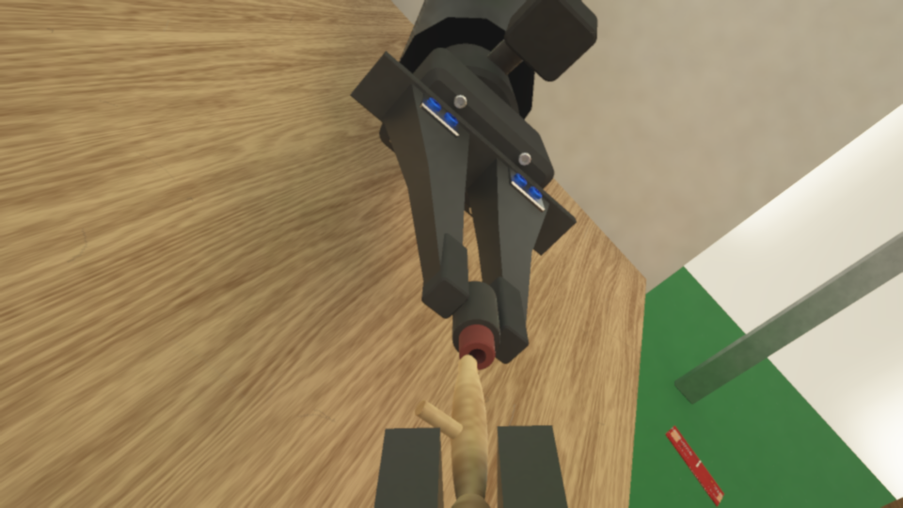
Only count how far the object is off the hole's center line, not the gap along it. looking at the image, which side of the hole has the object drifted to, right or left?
left

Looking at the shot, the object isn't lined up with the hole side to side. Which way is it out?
Left

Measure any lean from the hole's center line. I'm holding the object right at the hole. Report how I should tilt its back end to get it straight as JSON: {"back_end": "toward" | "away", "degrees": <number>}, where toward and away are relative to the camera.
{"back_end": "toward", "degrees": 2}

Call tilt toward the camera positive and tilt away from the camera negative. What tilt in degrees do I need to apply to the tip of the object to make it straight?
-2°

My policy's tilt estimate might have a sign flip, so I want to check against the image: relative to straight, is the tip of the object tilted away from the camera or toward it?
The tip is tilted toward the camera.

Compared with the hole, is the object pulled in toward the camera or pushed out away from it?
Pulled in

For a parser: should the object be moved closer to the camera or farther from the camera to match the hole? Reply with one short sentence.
It should be moved farther from the camera.
